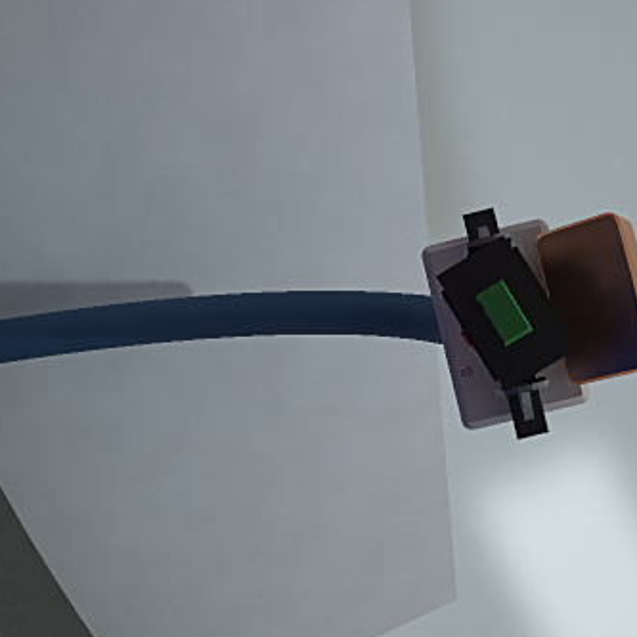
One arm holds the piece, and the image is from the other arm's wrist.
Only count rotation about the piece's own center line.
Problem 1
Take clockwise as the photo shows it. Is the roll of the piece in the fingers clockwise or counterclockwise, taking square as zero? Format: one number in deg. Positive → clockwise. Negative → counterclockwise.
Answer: -17
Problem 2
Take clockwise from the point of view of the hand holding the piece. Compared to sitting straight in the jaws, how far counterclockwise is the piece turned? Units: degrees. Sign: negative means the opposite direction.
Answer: -17
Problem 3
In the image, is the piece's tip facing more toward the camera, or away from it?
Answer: toward
